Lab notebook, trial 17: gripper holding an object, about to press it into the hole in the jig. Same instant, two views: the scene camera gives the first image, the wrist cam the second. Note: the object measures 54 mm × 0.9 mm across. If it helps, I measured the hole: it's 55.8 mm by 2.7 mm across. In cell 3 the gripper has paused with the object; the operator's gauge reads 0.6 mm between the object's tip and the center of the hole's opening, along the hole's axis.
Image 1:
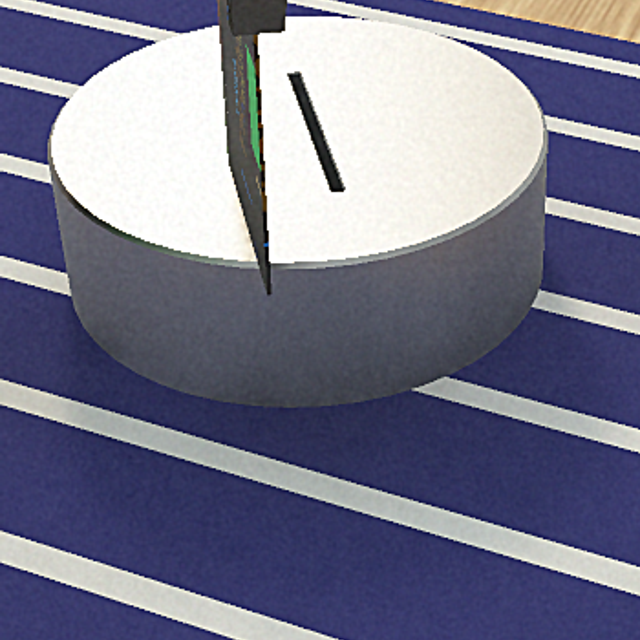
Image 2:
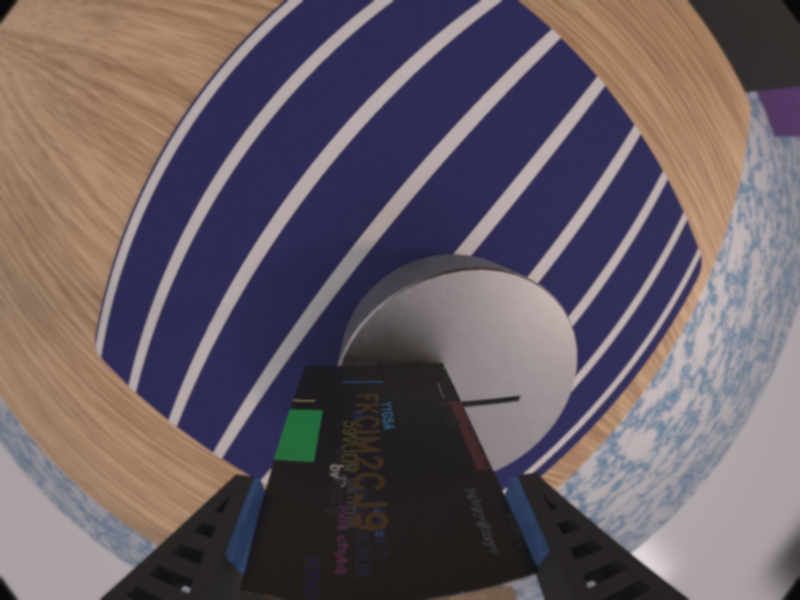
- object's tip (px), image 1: (248,225)
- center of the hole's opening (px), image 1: (314,128)
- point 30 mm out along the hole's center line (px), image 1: (307,10)
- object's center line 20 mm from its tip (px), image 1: (243,141)
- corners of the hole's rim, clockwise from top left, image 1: (288,73), (299,72), (344,190), (332,192)
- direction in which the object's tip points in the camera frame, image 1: [-0.06, 0.81, 0.58]
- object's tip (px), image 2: (374,366)
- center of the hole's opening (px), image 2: (462,404)
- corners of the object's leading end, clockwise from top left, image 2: (308,365), (439,362), (439,364), (309,367)
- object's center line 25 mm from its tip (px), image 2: (376,405)
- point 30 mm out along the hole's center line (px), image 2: (483,450)
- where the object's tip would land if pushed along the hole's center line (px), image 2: (374,365)
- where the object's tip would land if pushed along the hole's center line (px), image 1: (248,227)
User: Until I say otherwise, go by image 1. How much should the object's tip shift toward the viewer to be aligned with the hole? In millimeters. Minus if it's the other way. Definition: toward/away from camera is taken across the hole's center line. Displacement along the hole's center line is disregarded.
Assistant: -40
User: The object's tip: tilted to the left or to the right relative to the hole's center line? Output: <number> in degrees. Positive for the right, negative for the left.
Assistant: -1.4
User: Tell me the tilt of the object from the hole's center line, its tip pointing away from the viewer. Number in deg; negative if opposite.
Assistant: -1.2
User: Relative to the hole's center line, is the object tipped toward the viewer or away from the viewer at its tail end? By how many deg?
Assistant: 1.2 degrees away
